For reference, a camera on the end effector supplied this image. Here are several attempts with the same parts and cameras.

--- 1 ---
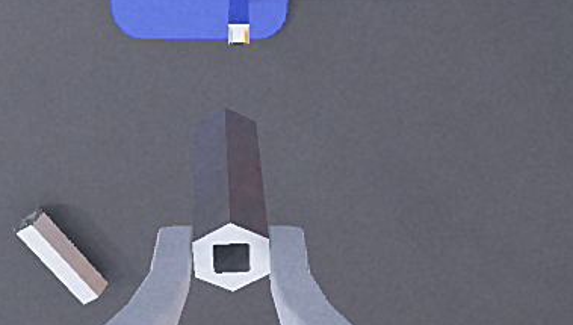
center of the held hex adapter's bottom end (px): (226, 137)
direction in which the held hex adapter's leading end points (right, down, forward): [-0.05, -0.60, 0.80]
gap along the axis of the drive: 64.8 mm

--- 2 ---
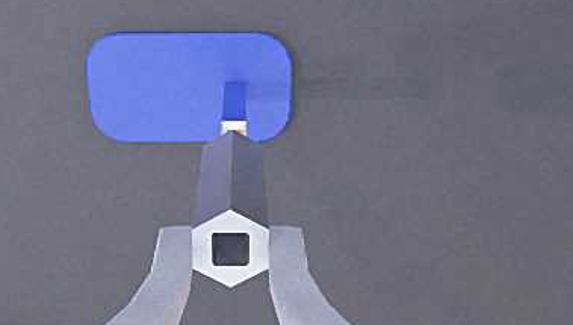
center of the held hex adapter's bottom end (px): (233, 161)
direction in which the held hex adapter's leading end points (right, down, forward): [-0.01, -0.45, 0.89]
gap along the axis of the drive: 17.6 mm

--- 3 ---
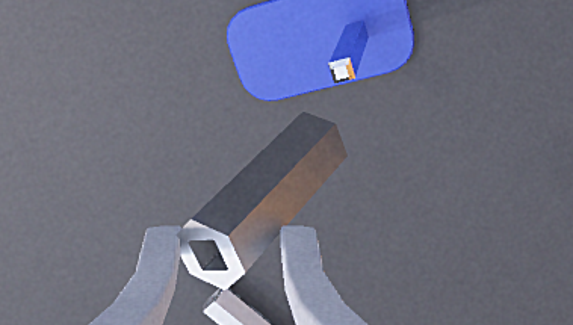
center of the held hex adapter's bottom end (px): (316, 142)
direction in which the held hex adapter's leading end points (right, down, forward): [0.51, -0.55, 0.66]
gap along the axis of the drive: 53.5 mm

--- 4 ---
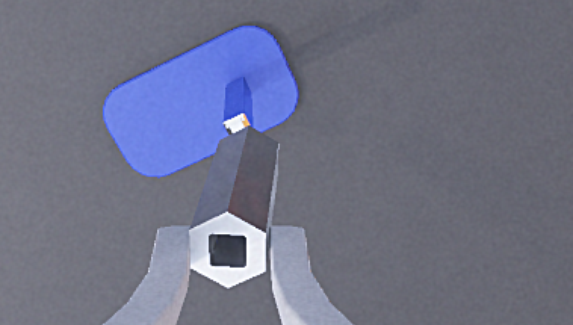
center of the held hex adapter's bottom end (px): (248, 157)
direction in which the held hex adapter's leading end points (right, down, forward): [0.09, -0.48, 0.87]
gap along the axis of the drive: 28.8 mm

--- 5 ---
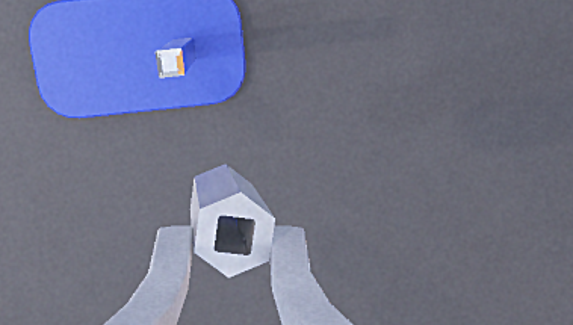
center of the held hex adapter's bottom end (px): (220, 196)
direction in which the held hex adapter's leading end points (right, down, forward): [-0.09, -0.21, 0.97]
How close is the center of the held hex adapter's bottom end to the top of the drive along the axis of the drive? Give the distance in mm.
Unclear from nearly end-on: roughly 1 to 20 mm. A look from the side would help.

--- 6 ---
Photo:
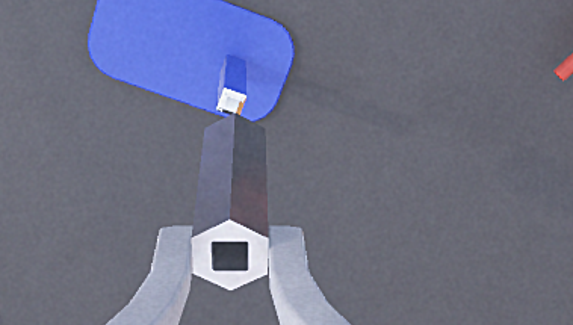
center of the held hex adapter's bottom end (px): (235, 143)
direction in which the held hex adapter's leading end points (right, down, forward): [0.01, -0.57, 0.82]
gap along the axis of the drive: 27.1 mm

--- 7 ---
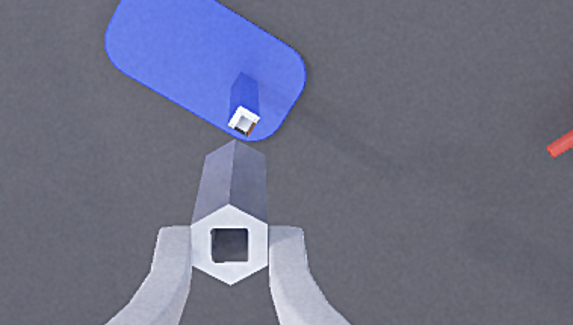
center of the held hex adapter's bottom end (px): (236, 171)
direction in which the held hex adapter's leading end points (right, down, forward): [0.01, -0.38, 0.92]
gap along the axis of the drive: 26.2 mm
